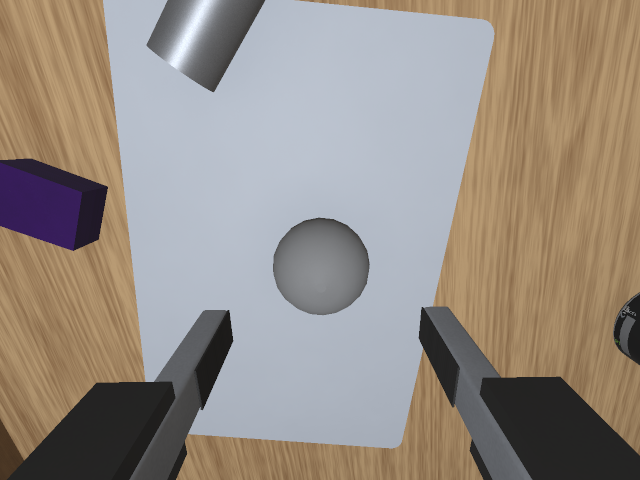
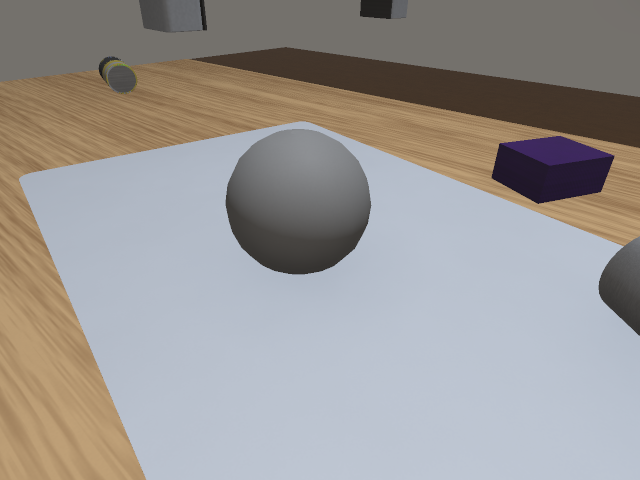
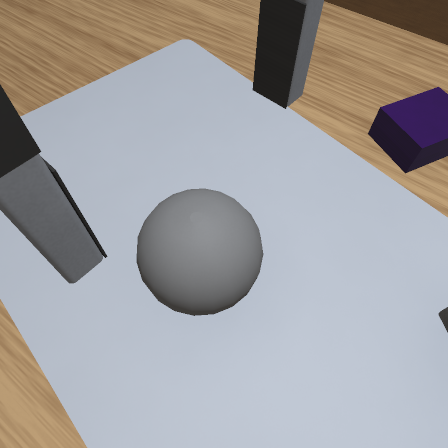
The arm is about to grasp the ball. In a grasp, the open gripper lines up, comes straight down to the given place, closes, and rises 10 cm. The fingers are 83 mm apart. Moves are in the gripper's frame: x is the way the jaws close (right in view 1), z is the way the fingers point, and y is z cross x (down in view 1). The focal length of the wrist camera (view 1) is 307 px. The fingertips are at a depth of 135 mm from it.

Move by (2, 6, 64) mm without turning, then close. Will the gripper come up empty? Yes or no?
No

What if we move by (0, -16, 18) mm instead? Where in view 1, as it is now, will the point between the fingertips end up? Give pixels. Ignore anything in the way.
(324, 273)

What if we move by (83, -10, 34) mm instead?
(479, 269)

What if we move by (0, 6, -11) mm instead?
(325, 351)

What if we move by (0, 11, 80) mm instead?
(324, 272)

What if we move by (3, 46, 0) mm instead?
(332, 405)

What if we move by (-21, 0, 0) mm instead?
(278, 324)

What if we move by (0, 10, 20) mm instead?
(325, 318)

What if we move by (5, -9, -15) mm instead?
(337, 326)
